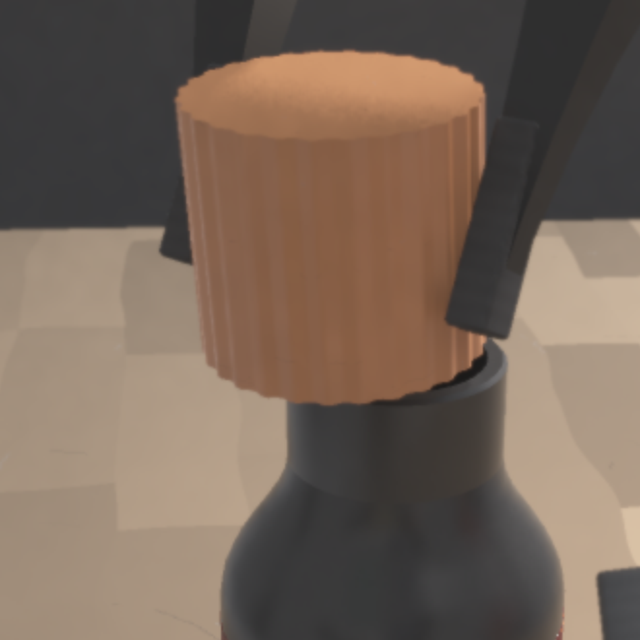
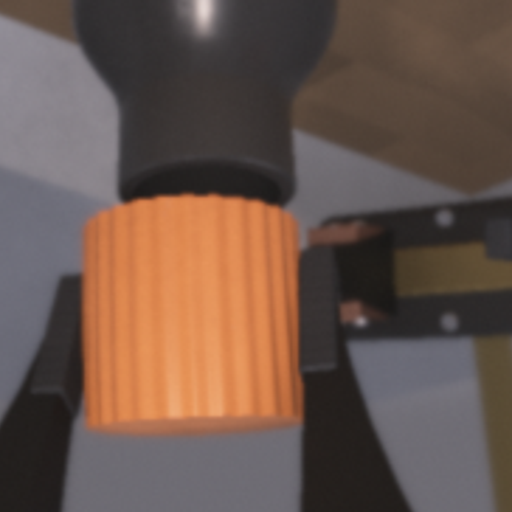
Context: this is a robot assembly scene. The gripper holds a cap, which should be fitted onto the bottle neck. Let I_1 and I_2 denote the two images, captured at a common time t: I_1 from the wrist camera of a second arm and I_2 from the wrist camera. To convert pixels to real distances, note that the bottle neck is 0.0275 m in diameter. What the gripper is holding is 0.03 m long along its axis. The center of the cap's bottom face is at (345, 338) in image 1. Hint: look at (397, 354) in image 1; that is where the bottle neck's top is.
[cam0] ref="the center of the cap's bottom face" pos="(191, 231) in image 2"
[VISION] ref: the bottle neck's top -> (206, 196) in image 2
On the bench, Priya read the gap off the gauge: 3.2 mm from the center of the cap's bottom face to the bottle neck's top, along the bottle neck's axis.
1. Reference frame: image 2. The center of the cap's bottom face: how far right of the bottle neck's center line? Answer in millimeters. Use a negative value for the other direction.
-2.6
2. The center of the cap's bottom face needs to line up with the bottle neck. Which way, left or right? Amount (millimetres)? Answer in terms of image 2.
right, 2.6 mm
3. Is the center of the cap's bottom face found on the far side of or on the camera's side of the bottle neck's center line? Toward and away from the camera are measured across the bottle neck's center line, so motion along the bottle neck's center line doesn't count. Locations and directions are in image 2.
far side
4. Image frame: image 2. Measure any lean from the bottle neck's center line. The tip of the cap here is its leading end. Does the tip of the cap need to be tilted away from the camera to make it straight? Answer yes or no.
yes
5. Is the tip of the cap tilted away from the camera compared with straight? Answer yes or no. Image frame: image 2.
no
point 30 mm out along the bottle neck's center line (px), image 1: (399, 116)
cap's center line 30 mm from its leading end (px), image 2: (199, 423)
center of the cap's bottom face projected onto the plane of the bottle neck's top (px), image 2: (190, 212)
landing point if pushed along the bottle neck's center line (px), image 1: (345, 362)
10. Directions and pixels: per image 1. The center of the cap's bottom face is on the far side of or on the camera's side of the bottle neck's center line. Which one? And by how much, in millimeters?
camera's side, 2.6 mm
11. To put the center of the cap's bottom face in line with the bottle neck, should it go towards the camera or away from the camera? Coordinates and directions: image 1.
away
